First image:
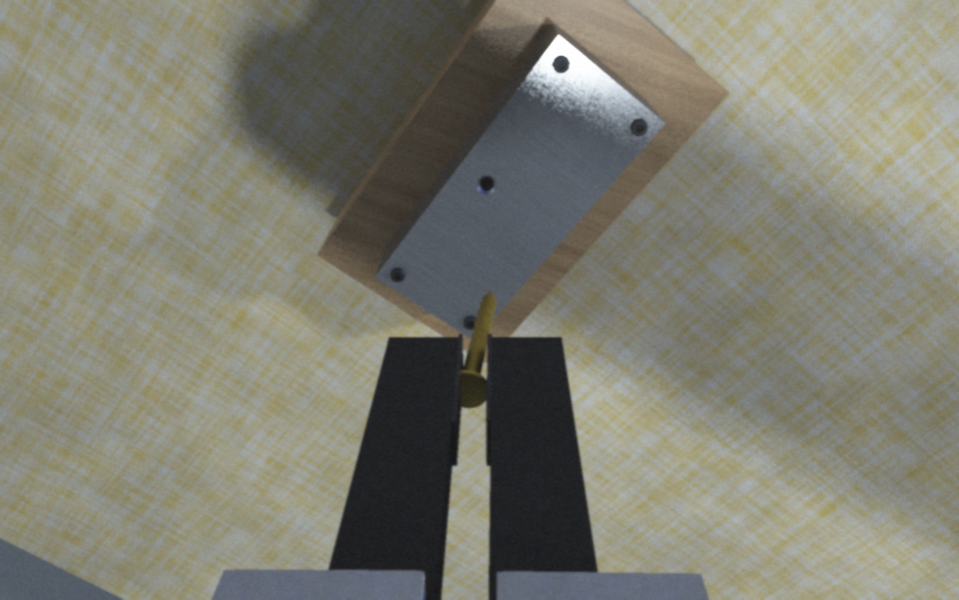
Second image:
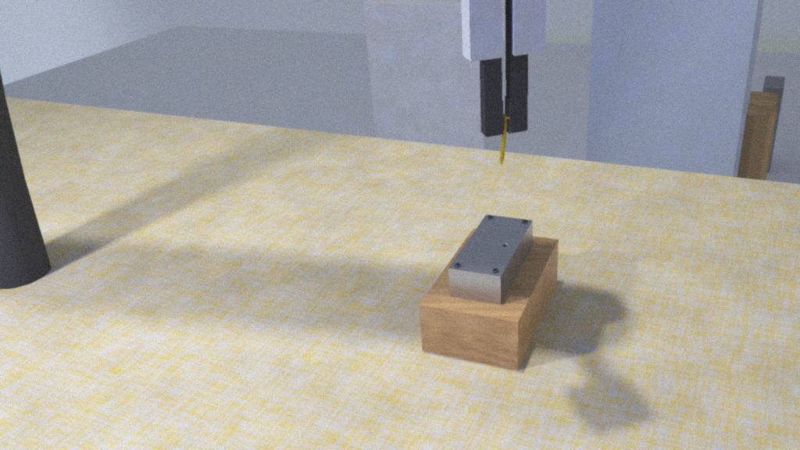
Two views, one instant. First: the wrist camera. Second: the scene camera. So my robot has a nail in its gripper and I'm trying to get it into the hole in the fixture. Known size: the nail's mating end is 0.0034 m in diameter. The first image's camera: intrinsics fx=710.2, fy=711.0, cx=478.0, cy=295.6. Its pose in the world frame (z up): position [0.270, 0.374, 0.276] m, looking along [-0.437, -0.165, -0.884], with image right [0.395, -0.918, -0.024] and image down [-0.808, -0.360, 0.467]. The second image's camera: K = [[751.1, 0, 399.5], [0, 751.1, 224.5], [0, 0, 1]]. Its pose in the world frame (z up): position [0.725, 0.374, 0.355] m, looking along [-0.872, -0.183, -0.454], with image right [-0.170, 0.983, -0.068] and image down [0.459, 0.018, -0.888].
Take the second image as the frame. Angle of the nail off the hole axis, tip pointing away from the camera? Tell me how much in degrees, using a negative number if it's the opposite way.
-2
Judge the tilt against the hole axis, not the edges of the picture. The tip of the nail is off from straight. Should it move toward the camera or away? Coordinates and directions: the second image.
away
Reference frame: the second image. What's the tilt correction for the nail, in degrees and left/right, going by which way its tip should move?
6° right
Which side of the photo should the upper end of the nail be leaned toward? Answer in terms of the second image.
The left.
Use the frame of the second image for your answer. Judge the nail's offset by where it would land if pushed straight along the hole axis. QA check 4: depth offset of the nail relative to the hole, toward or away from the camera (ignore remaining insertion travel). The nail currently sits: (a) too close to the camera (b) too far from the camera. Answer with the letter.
b
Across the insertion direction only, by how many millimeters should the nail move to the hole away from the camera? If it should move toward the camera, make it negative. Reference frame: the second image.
-1.0 mm
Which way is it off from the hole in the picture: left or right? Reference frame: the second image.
Left
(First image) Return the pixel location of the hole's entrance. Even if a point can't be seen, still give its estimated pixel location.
[486, 185]
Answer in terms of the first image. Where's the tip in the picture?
[491, 291]
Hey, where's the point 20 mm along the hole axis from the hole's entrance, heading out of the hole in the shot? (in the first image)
[485, 208]
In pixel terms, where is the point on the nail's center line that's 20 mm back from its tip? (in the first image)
[480, 336]
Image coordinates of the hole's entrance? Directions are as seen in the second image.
[504, 244]
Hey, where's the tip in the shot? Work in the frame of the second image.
[501, 165]
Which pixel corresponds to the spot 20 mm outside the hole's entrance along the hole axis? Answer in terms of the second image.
[504, 222]
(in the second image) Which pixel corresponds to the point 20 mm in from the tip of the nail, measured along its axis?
[503, 140]
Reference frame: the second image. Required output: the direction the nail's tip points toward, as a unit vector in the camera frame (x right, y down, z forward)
[-0.03, 0.90, 0.44]
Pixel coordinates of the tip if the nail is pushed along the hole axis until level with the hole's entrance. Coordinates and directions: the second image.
[501, 244]
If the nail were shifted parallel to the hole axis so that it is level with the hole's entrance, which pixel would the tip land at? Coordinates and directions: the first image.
[492, 190]
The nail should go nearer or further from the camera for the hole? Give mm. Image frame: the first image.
Nearer, 1.8 mm.
